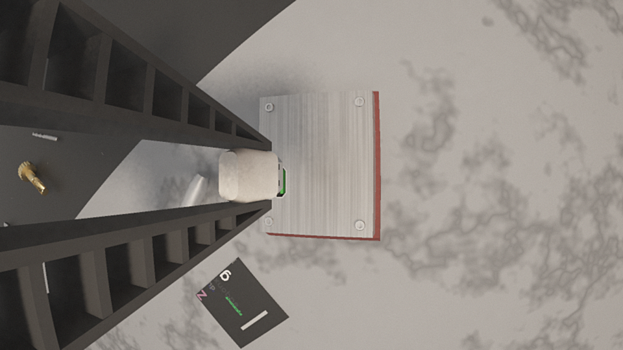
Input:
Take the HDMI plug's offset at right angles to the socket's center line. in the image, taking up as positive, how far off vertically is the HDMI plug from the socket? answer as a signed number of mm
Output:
+2.9 mm

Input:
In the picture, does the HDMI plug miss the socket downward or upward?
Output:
It misses upward in the picture.

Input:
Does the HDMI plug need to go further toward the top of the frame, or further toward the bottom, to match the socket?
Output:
Further toward the bottom

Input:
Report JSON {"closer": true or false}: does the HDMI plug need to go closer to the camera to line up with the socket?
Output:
{"closer": false}

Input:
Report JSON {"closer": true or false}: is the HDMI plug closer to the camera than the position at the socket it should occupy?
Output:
{"closer": true}
